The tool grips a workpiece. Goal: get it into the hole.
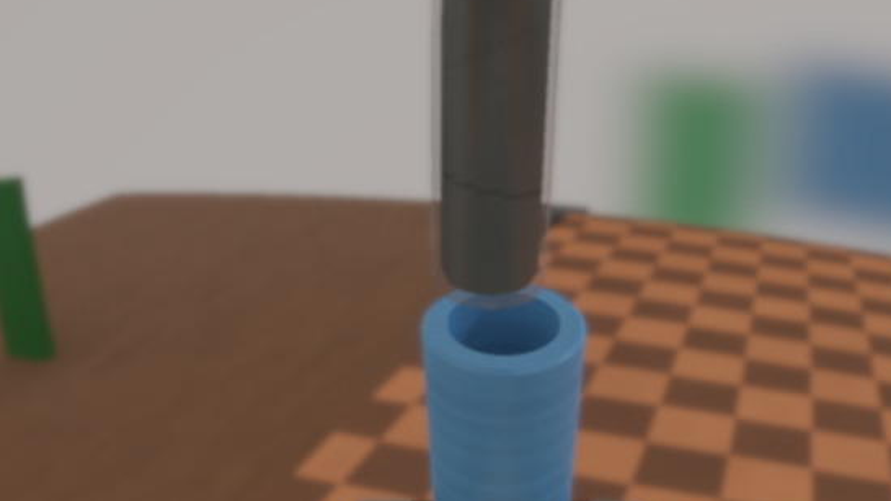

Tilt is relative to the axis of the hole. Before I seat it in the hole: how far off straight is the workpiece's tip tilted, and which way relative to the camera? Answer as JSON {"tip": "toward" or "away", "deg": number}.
{"tip": "toward", "deg": 6}

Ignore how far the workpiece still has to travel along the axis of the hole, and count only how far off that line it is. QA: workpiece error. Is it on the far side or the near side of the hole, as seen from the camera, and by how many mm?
Near side, 6.7 mm

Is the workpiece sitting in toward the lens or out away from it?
in

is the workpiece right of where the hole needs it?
no

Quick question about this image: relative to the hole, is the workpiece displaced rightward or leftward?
It's displaced leftward.
